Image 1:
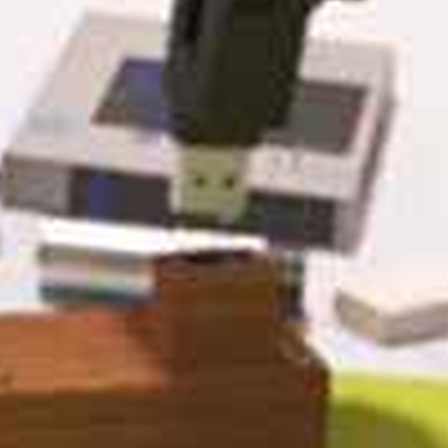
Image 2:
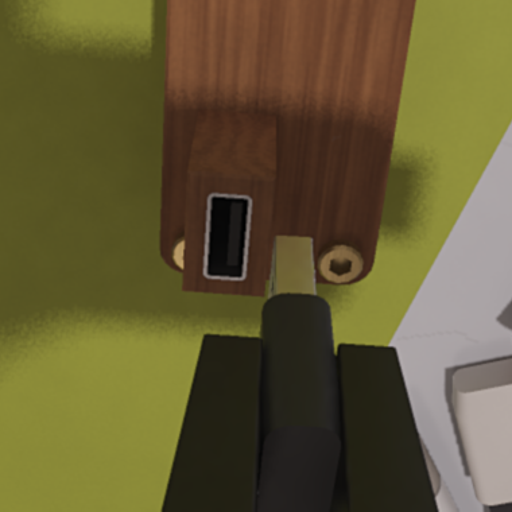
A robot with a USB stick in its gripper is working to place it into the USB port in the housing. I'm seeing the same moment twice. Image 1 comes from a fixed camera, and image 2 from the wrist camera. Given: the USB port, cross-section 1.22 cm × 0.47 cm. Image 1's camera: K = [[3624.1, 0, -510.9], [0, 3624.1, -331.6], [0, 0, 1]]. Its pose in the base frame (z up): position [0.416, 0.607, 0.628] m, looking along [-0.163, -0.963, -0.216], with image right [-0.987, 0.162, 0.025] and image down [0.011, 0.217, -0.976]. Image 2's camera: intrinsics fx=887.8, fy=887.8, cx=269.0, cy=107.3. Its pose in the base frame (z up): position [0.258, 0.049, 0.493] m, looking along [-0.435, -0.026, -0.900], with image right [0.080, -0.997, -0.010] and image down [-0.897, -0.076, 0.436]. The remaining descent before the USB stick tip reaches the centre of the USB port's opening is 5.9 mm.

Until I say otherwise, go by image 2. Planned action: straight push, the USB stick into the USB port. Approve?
No. Tilt the USB stick's rear end 4 deg to the near side, pivoting on its tip. Shift the USB stick 8 mm left and 1 mm to the near side. Then guide it straight in.
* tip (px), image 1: (205, 209)
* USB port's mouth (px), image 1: (216, 258)
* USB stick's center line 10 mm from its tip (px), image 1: (212, 154)
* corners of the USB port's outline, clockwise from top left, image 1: (177, 254), (245, 251), (254, 262), (186, 264)
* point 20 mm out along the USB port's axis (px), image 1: (224, 148)
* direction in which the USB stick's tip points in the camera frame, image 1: [-0.09, 0.98, 0.18]
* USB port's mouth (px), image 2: (227, 237)
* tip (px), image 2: (288, 273)
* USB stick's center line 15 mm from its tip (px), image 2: (292, 366)
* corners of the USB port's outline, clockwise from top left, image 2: (211, 195), (248, 198), (242, 277), (206, 275)
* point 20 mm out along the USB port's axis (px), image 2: (217, 343)
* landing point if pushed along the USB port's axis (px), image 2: (288, 246)
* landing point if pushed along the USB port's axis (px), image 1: (203, 241)
